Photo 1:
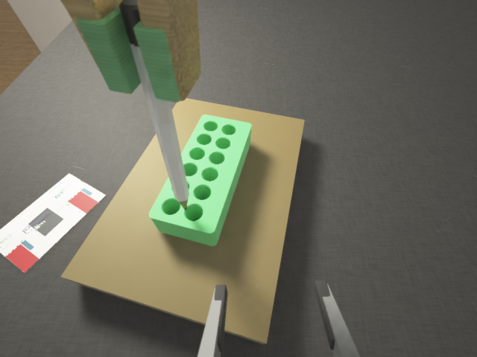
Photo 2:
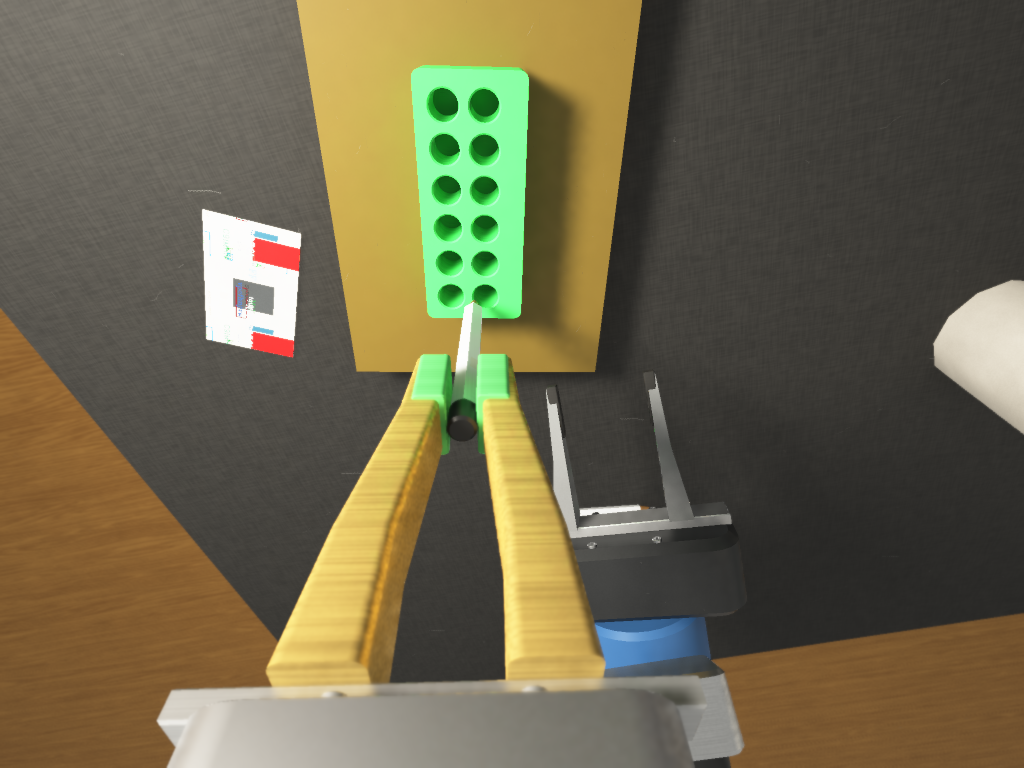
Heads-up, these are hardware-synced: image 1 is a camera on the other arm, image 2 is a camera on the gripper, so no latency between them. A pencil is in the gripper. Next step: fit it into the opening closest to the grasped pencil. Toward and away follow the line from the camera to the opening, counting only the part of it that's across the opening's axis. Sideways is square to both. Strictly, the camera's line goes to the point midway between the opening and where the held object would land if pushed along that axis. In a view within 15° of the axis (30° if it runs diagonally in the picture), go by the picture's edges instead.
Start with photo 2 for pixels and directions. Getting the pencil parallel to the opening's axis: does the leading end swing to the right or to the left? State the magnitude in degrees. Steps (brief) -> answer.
Leading end at (474, 300)
50 mm back along its center line: (470, 337)
If it were straight, that would be at (471, 346)
The difference has a component of 1.0 px to the left
At about 2.26 px/mm, that's 1.0 / 2.26 = 0.4 mm
Its back end leans asin(0.4 / 50) = 0° that way
Final answer: 0 degrees
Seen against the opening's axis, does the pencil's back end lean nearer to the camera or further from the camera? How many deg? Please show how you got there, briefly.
Leading end at (474, 300)
50 mm back along its center line: (470, 337)
If it were straight, that would be at (471, 346)
The difference has a component of 8.9 px nearer to the camera
At about 1.98 px/mm, that's 8.9 / 1.98 = 4.5 mm
Its back end leans asin(4.5 / 50) = 5° that way, so its leading end points further from the camera
Final answer: Nearer, 5 degrees
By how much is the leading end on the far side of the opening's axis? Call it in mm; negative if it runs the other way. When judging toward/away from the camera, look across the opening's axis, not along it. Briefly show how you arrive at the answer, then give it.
Photo 2: leading end at (474, 300), opening at (485, 297)
Photo 1: leading end at (185, 210), opening at (194, 212)
Let g be the gap along the axis, d the offset away from photo 2's camera, and s the offset to the right in photo 2
s ≈ -5.7 mm
In photo 2 it looks 1.9 mm out along the axis: 0.41 g + 0.91 d + 0.02 s = 1.9
In photo 1 it looks 3.4 mm out along the axis: 0.48 g - 0.68 d - 0.55 s = 3.4
Solving: g = 2.3 mm, d = 1.2 mm
Final answer: 1.2
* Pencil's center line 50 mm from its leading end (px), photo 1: (173, 161)
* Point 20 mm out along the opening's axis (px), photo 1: (189, 198)
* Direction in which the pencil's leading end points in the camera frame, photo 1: [-0.03, 0.65, 0.76]
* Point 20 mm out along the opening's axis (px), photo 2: (485, 313)
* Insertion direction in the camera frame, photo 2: [-0.03, -0.55, 0.84]
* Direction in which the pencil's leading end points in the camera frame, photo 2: [-0.03, -0.47, 0.88]
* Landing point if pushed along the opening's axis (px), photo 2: (474, 298)
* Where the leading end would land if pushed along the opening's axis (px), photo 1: (186, 211)
